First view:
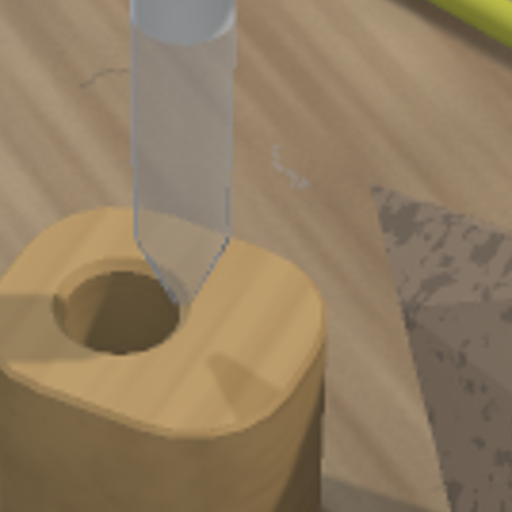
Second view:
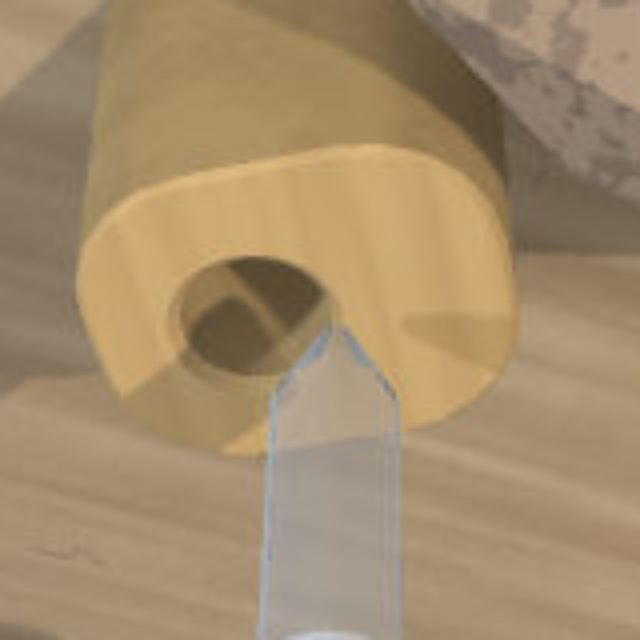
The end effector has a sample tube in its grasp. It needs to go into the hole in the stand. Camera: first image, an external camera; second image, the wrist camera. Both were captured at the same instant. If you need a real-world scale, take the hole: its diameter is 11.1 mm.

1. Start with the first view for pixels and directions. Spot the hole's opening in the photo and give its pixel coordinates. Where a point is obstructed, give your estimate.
[121, 305]
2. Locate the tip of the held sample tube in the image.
[182, 296]
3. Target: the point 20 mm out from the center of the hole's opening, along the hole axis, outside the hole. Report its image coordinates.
[116, 148]
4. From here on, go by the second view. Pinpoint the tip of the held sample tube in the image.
[336, 337]
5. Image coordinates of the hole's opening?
[255, 327]
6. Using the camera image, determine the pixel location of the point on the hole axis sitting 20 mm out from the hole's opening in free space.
[249, 524]
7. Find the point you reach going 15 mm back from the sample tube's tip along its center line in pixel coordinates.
[333, 480]
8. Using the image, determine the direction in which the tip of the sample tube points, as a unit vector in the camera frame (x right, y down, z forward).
[0.03, -0.75, 0.66]
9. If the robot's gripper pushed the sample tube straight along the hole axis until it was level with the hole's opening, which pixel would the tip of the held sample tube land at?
[335, 306]
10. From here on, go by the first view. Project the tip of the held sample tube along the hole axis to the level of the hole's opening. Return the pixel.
[182, 322]
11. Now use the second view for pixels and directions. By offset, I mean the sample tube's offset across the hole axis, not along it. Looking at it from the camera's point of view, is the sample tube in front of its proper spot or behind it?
front
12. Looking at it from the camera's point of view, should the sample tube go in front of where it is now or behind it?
behind
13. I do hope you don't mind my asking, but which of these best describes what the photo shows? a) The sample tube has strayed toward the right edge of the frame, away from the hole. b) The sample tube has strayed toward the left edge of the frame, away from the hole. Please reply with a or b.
a
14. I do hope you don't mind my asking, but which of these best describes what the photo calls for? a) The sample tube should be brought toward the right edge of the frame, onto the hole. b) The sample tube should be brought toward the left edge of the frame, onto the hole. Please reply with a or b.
b
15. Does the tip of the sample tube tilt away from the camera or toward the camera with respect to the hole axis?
Away
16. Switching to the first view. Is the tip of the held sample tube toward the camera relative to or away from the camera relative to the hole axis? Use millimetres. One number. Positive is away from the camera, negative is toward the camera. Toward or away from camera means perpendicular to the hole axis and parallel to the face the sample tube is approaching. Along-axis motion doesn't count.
-2.4
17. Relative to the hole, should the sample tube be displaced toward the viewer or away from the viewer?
Away from the viewer
